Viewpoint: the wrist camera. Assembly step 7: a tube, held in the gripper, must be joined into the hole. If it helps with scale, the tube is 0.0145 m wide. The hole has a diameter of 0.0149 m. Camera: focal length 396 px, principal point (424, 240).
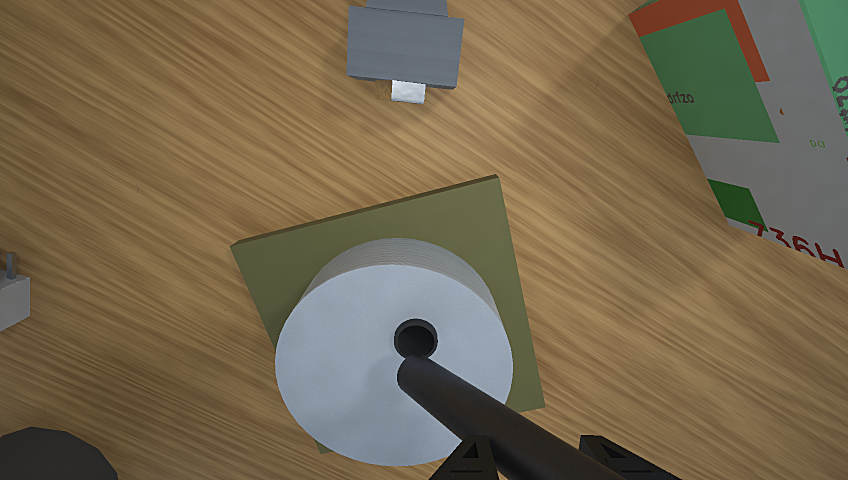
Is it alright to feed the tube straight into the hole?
Not yet. Swing the tube's rear end 29.6 degrees left and 15.6 degrees away from the camera, pivoting on its tip. Shift the tube 4.3 mm towards the camera. Then slide it straight in.
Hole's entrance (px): (415, 342)
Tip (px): (414, 373)
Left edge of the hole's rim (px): (397, 341)
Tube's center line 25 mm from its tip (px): (453, 401)
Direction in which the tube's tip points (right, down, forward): [-0.50, -0.06, 0.86]
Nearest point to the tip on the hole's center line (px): (415, 363)
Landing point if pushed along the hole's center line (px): (415, 351)
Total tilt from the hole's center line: 33.1 degrees
